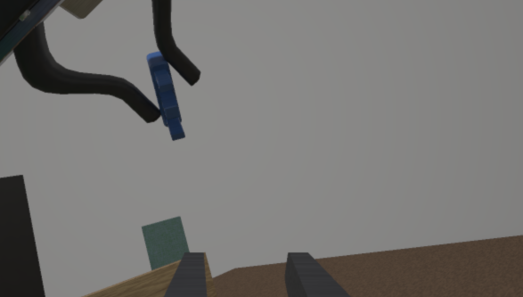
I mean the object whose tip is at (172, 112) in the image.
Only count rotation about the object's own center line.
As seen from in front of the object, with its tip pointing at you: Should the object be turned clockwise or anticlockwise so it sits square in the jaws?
Anticlockwise
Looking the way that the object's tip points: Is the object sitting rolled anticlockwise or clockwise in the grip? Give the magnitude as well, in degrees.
Anticlockwise, 30°
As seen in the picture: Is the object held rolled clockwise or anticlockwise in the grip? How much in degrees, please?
Clockwise, 30°
